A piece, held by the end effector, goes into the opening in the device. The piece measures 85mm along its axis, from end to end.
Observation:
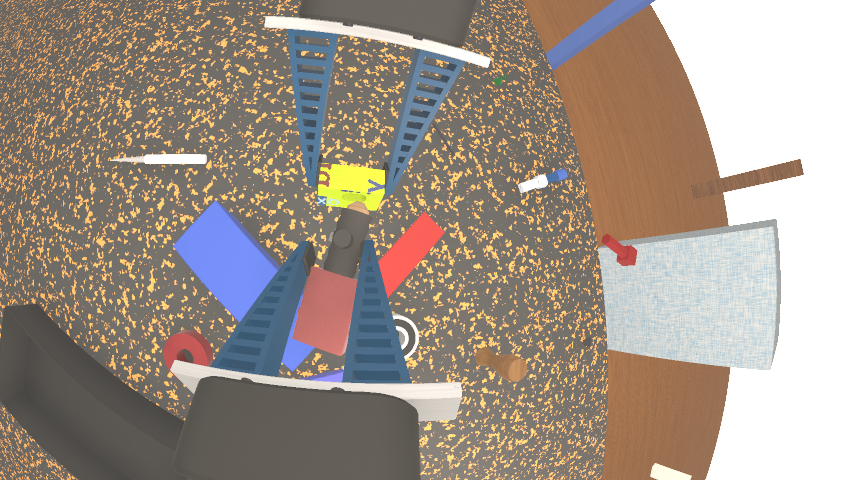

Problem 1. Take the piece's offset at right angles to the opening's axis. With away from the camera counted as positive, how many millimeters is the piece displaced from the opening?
-2.2 mm
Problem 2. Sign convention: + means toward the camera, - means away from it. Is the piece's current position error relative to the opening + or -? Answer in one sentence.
The error is +.
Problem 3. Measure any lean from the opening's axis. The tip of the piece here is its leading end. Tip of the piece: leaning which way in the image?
Right
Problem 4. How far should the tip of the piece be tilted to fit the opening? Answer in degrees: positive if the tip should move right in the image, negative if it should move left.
-15°
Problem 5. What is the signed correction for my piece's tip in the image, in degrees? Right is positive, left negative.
-15°
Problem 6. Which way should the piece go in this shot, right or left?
It should go left.
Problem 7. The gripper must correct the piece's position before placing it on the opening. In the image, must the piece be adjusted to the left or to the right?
To the left
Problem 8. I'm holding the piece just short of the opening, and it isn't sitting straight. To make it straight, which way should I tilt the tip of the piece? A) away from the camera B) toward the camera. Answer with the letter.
A
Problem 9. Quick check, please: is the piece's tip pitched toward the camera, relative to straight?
Yes
